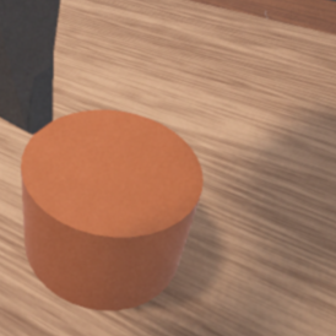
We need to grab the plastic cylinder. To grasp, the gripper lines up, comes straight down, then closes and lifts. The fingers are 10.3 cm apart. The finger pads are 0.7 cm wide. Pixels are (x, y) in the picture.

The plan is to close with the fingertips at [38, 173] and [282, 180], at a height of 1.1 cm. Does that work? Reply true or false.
false
